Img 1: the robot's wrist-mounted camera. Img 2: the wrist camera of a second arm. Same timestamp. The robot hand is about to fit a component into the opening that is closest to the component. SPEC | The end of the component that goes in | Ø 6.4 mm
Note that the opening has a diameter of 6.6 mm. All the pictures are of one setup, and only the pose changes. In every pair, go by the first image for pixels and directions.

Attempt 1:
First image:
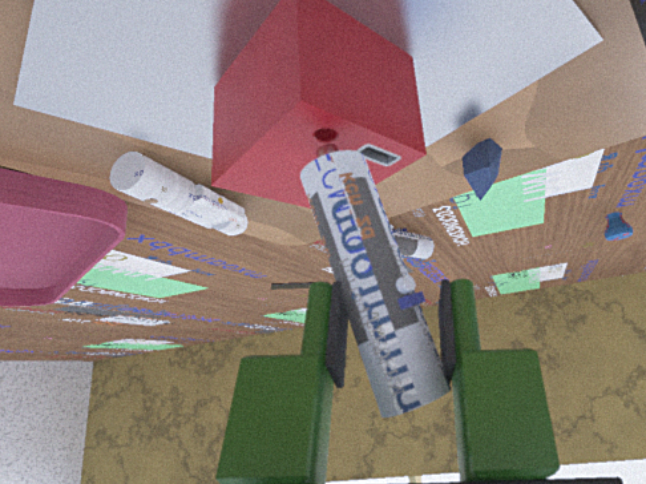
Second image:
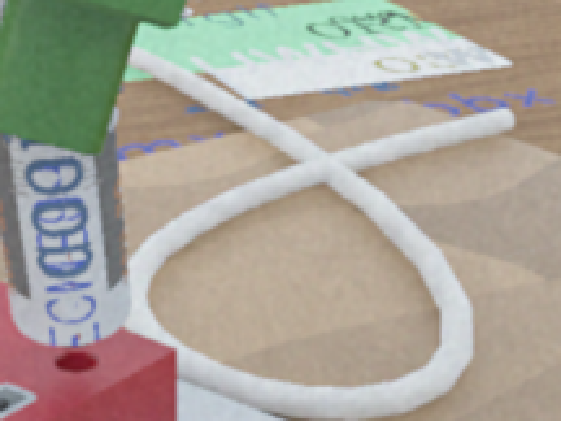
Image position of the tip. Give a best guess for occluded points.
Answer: (326, 149)
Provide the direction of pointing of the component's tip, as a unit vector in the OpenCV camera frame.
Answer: [-0.35, -0.92, 0.19]
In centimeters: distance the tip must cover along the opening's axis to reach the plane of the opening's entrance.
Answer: 0.4 cm

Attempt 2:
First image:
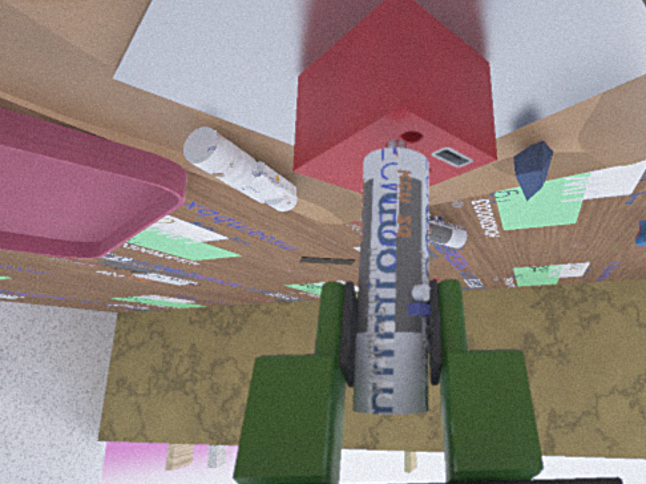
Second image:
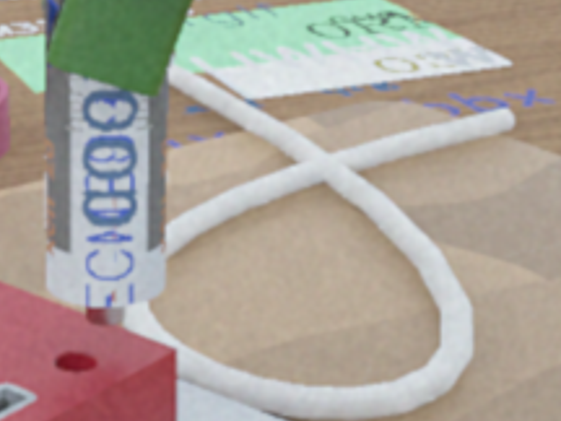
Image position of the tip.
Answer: (396, 144)
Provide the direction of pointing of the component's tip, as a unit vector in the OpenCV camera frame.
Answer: [0.01, -0.96, 0.27]
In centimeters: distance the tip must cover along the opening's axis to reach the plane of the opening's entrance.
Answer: 0.5 cm

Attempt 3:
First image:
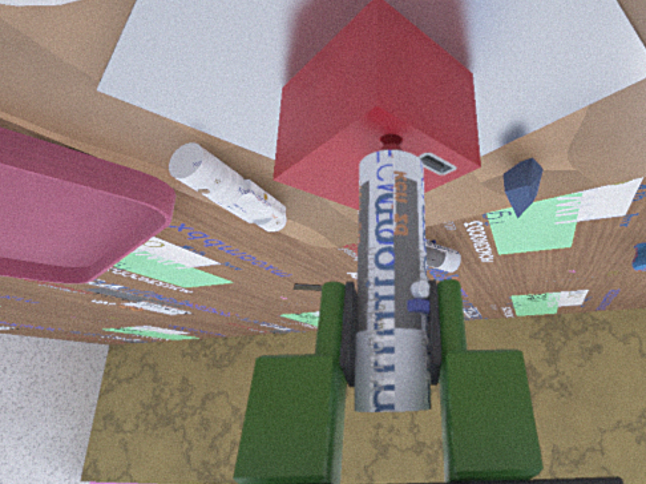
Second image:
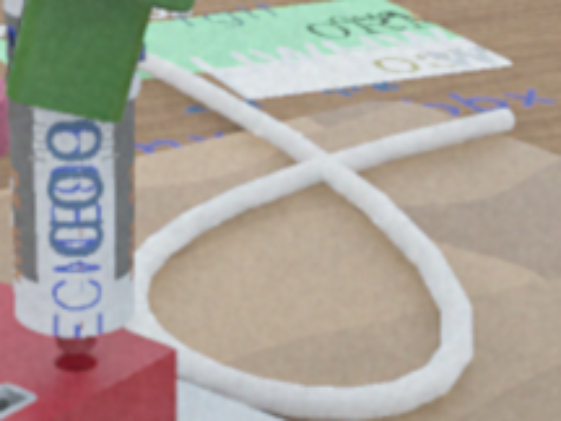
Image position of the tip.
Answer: (391, 149)
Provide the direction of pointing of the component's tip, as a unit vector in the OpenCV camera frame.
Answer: [-0.03, -0.94, 0.34]
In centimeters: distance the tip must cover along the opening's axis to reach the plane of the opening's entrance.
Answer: 0.3 cm
